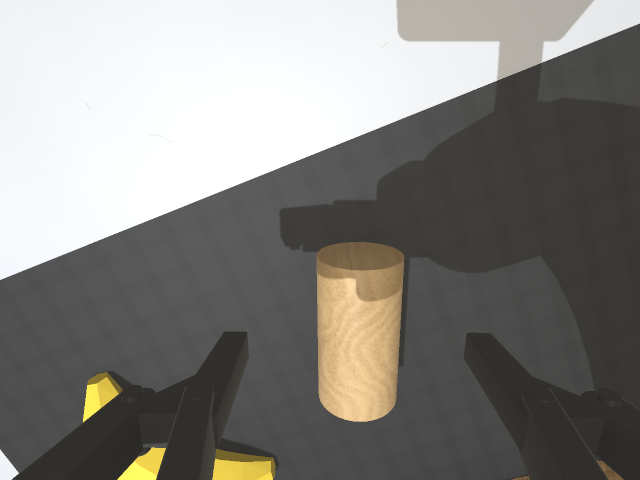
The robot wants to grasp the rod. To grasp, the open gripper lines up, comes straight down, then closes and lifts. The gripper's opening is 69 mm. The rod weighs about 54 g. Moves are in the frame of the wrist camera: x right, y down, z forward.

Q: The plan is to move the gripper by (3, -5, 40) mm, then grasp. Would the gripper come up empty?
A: Yes

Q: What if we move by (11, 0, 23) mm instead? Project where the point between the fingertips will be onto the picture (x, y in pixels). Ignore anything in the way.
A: (379, 328)

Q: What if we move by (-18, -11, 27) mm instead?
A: (302, 298)

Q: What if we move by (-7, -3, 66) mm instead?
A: (328, 301)

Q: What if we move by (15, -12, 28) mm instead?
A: (386, 294)

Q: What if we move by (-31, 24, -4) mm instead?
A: (257, 427)

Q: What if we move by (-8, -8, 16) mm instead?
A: (330, 310)

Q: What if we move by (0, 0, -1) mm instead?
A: (356, 346)
